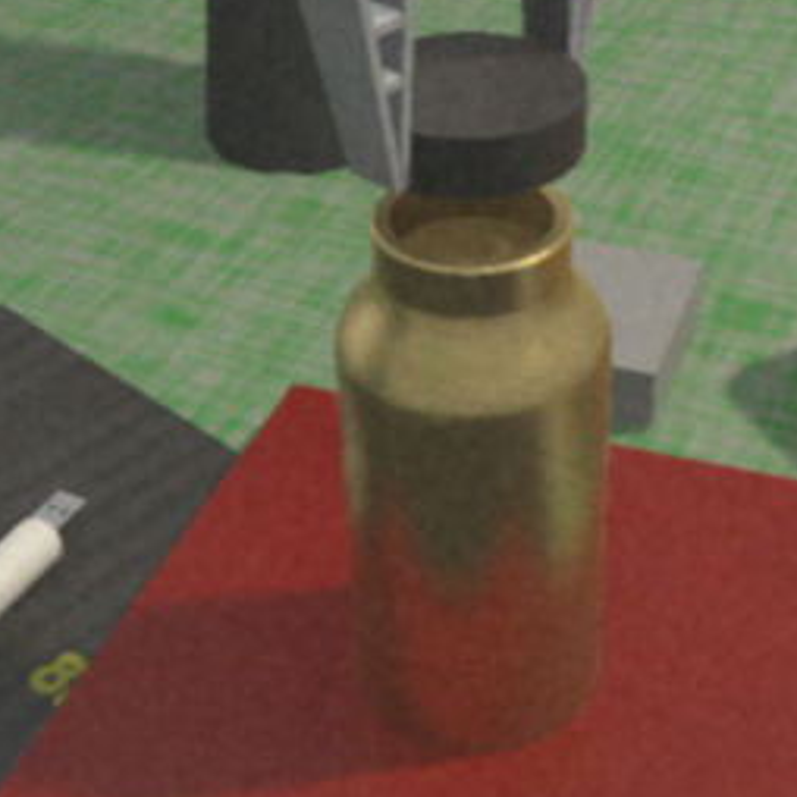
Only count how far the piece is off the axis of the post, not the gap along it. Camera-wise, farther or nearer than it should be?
Farther
